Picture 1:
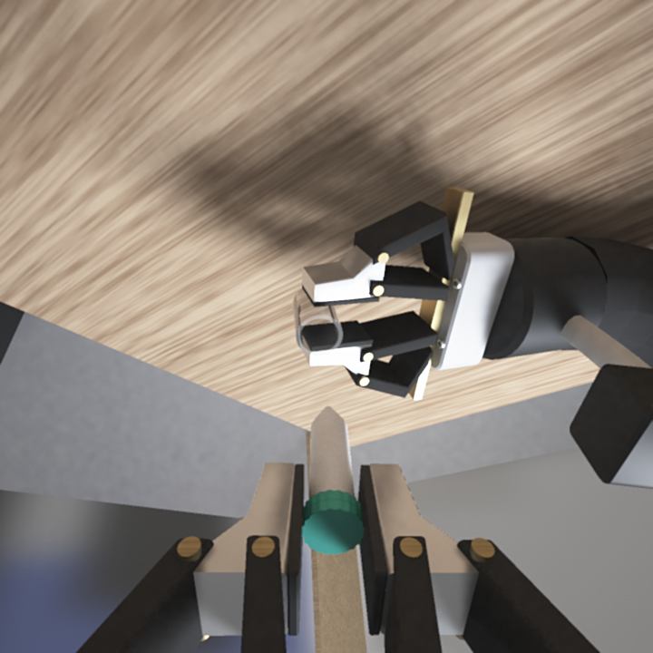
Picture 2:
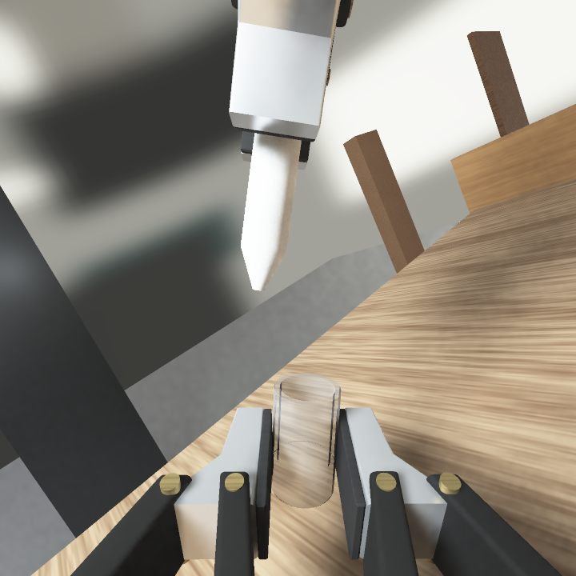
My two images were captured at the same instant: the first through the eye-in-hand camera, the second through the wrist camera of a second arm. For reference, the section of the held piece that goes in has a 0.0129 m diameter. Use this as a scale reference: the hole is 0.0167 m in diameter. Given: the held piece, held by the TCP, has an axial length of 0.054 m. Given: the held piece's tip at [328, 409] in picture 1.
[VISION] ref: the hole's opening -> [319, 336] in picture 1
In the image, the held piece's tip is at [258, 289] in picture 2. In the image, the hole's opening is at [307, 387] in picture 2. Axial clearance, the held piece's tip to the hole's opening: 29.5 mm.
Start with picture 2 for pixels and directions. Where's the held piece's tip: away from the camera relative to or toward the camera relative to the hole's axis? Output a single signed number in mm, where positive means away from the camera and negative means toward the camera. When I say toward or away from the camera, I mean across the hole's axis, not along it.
-1.4

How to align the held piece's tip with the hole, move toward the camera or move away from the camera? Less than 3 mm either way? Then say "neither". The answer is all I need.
neither

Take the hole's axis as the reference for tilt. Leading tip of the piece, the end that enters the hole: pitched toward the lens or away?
Toward the lens

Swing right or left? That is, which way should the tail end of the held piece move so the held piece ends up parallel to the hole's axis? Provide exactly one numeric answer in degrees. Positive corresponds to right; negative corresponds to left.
-5

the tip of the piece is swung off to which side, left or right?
left

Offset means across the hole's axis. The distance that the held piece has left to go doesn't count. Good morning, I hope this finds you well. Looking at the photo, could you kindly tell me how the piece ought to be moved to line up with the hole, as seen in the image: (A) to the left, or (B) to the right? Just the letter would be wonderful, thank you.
B

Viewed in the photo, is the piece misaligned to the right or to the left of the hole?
Left

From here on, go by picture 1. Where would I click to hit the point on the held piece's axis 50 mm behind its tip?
[332, 520]

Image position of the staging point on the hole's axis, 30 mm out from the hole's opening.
[327, 376]

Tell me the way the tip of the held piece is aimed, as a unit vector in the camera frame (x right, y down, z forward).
[-0.02, -0.38, 0.93]

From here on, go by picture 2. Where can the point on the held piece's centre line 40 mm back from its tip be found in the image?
[277, 145]

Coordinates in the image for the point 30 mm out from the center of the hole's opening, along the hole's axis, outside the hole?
[312, 289]

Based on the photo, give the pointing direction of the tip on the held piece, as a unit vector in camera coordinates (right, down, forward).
[-0.13, 0.99, 0.08]

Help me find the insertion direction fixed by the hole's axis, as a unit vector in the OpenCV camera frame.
[-0.04, 0.98, 0.18]

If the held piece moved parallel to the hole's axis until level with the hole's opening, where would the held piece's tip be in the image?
[255, 387]

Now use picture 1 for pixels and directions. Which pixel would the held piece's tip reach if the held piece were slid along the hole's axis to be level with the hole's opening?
[320, 366]
